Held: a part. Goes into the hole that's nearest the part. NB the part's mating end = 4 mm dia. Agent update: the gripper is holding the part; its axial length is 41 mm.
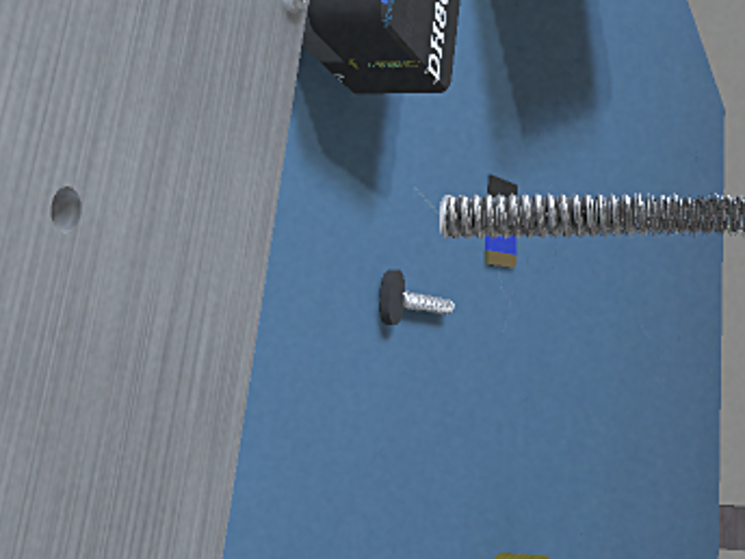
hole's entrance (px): (66, 209)
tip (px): (444, 216)
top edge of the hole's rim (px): (67, 186)
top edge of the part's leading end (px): (444, 194)
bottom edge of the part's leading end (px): (443, 239)
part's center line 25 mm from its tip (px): (729, 215)
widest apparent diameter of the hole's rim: 46 px
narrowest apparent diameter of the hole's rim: 30 px
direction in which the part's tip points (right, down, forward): [-1.00, 0.01, 0.09]
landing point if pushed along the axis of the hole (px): (57, 215)
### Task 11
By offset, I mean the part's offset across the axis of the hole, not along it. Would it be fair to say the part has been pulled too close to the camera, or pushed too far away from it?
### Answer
pulled
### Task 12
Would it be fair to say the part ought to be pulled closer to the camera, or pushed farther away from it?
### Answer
pushed
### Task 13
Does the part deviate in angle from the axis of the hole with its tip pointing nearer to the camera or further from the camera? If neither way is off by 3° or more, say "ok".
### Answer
nearer
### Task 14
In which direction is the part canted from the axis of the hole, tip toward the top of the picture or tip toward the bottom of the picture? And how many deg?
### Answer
down, 1°
